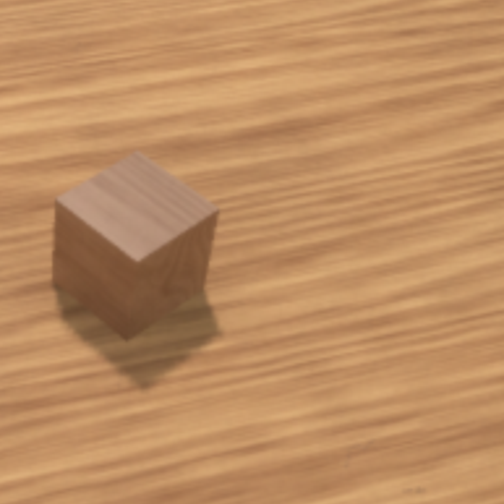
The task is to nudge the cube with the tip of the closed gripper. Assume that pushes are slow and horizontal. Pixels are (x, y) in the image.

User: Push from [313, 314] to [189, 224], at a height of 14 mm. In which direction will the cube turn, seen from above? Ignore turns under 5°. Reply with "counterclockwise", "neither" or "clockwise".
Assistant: counterclockwise
